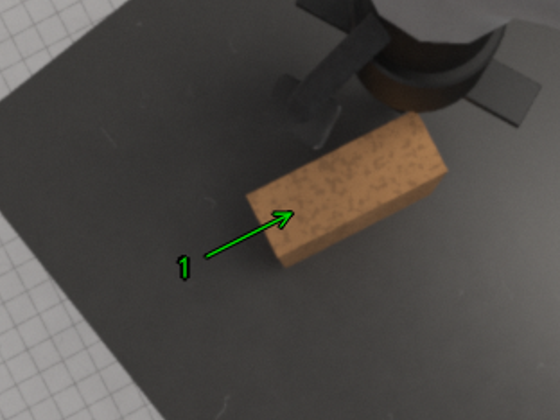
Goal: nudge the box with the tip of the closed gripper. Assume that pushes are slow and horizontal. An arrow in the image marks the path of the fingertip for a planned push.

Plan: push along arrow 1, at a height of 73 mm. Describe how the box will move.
It slides along with almost no turn.

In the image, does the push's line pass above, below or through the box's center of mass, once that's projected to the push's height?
Through it

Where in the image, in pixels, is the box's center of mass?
(345, 194)

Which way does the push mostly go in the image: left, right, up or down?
right

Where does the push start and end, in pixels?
From (206, 256) to (290, 213)
